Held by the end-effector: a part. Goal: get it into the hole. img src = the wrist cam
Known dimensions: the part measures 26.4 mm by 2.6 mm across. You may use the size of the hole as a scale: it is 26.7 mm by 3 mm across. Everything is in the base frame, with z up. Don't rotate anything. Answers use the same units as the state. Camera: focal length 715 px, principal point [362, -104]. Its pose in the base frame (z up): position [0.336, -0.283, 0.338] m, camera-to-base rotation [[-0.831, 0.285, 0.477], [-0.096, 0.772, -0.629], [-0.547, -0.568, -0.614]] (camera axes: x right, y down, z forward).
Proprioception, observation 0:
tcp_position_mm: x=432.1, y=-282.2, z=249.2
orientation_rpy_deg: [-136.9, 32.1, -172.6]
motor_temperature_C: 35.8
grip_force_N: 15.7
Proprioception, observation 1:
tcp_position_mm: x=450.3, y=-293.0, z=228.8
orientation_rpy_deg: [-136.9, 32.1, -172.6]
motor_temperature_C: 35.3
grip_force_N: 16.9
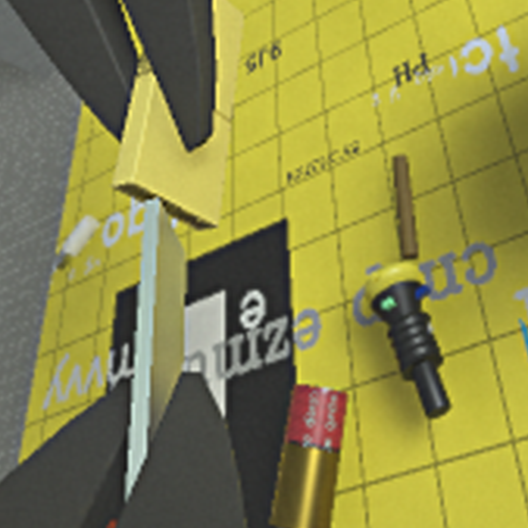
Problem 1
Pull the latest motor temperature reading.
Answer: 35.3 C
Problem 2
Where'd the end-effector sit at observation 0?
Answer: x=432.1, y=-282.2, z=249.2
